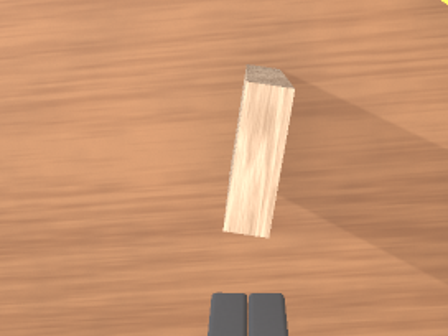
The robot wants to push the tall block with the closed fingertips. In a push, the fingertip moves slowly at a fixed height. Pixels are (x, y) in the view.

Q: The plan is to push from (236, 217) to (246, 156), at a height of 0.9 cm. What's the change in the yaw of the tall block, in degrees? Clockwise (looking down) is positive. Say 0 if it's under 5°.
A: 0
